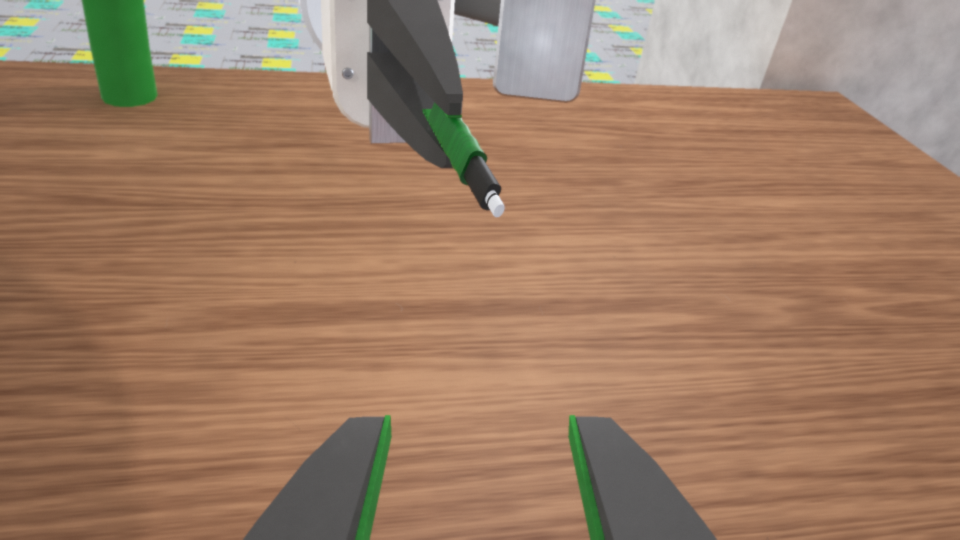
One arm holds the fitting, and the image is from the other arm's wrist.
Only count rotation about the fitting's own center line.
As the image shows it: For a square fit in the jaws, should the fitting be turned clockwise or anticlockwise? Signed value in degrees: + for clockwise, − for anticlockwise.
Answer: -20
